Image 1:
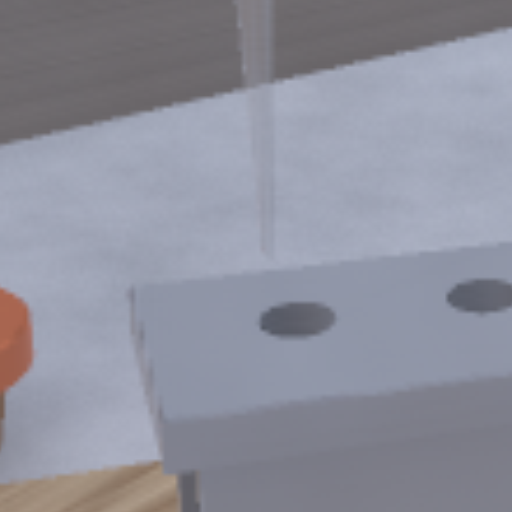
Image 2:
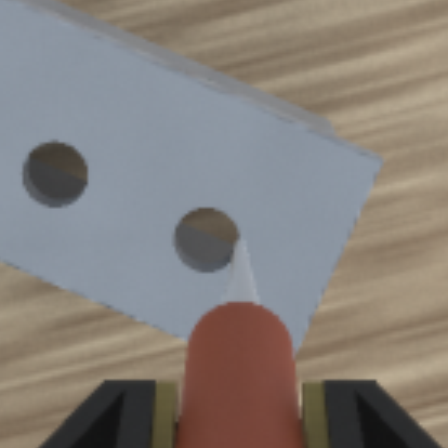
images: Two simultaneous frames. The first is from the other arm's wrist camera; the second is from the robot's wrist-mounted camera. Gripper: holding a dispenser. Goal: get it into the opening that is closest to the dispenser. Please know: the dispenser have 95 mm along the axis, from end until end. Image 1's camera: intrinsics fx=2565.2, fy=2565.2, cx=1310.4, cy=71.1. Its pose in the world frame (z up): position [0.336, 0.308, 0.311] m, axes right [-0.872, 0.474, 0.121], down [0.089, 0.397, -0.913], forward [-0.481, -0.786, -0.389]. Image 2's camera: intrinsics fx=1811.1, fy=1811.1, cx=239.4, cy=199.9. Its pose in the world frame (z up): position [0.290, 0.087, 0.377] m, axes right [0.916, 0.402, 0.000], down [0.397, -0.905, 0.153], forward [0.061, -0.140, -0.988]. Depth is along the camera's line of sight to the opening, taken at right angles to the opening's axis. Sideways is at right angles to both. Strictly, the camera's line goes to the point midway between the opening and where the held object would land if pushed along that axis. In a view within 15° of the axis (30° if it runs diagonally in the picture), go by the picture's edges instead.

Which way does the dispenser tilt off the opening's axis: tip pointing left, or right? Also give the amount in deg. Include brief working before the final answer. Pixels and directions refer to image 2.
Tip at (240, 242)
50 mm back along its center line: (240, 355)
If it were straight, that would be at (240, 346)
The difference has a component of 0.3 px left
At about 11.73 px/mm, that's 0.3 / 11.73 = 0.0 mm
Its rear end leans asin(0.0 / 50) = 0° that way
Answer: 0°

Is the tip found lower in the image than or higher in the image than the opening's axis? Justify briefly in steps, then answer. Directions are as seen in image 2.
Tip at (240, 242), opening at (206, 240)
Gap along the axis ≈ 9.4 mm
Pushed straight in, it lands at (240, 228)
Its miss has a component of 11.4 px up in the image
Scale that way ≈ 8.37 px/mm
Offset = 11.4 / 8.37 = 1.4 mm
Answer: Higher

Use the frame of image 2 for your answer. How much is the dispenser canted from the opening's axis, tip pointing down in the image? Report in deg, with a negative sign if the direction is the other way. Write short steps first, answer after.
Tip at (240, 242)
50 mm back along its center line: (240, 355)
If it were straight, that would be at (240, 346)
The difference has a component of 9.1 px down in the image
At about 11.45 px/mm, that's 9.1 / 11.45 = 0.8 mm
Its rear end leans asin(0.8 / 50) = 1° that way, so its tip points up in the image
Answer: -1
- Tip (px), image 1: (267, 257)
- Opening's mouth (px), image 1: (297, 319)
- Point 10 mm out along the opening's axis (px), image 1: (294, 236)
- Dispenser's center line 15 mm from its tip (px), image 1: (260, 125)
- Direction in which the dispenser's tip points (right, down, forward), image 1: [-0.11, 0.92, 0.38]
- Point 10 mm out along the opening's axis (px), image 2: (205, 255)
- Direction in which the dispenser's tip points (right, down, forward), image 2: [0.00, -0.17, 0.99]
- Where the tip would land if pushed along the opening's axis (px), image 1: (271, 336)
